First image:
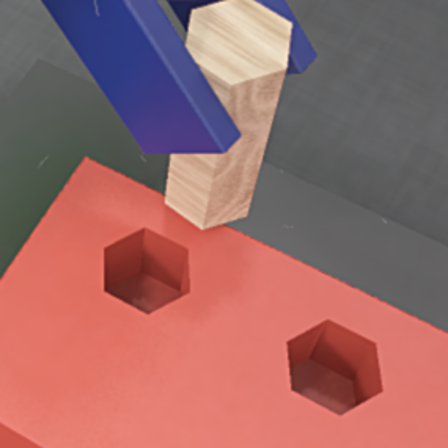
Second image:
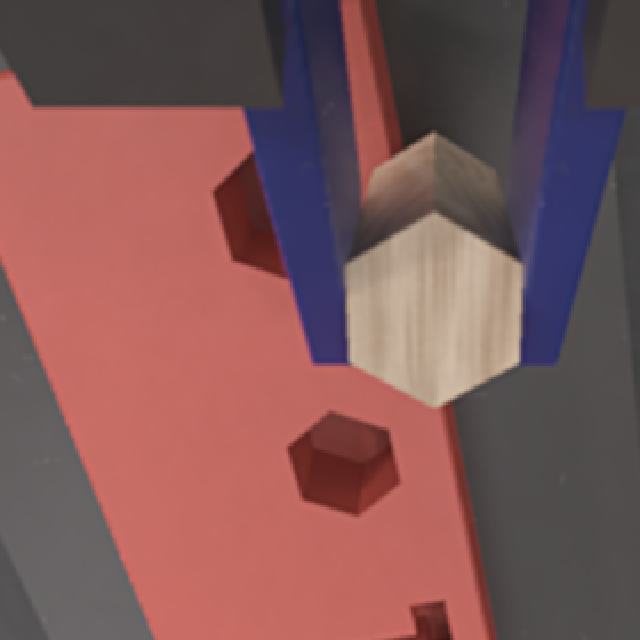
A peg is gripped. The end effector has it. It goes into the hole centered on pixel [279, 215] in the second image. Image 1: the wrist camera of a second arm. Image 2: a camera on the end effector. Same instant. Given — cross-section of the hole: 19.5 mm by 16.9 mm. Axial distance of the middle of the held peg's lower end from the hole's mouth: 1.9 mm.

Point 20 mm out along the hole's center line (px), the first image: [152, 220]
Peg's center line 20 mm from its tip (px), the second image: [434, 242]
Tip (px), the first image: [208, 189]
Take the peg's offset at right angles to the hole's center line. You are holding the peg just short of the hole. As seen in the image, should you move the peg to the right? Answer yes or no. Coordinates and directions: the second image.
No
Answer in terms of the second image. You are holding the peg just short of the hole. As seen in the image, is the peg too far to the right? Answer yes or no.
Yes
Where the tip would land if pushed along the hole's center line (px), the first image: [207, 194]
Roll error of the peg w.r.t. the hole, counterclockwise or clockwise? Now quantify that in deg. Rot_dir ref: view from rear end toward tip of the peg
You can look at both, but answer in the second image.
11° clockwise
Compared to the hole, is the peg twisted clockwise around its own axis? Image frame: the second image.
Yes
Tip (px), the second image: [434, 207]
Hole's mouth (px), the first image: [146, 269]
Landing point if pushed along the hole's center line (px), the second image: [434, 204]
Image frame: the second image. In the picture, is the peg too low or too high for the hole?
It's too high in the picture.
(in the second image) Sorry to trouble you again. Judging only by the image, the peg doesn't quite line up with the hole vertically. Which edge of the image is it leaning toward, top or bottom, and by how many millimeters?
Top, 2 mm
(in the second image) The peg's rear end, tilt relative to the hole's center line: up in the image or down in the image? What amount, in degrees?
0°
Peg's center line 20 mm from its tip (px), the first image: [219, 134]
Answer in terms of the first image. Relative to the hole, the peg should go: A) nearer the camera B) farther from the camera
A
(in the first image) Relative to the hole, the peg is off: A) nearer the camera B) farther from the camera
B
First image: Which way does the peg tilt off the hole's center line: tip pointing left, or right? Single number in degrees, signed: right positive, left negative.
0
